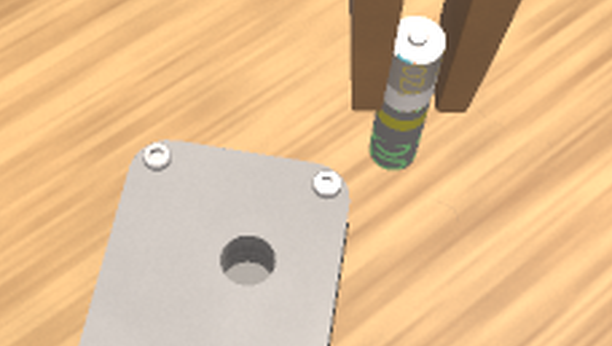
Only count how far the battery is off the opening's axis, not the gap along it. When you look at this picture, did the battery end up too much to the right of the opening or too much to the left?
right
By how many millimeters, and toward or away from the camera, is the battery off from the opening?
30.5 mm away from the camera.
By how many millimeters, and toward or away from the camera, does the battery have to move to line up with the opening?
30.5 mm toward the camera.
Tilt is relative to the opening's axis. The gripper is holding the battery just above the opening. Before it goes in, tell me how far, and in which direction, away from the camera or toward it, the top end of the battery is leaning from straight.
5 degrees, toward the camera
